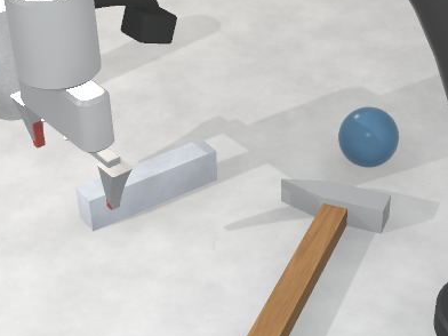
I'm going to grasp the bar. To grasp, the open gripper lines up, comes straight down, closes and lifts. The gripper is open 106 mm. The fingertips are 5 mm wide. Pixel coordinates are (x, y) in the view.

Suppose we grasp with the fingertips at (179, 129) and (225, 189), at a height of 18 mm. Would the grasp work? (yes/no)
yes
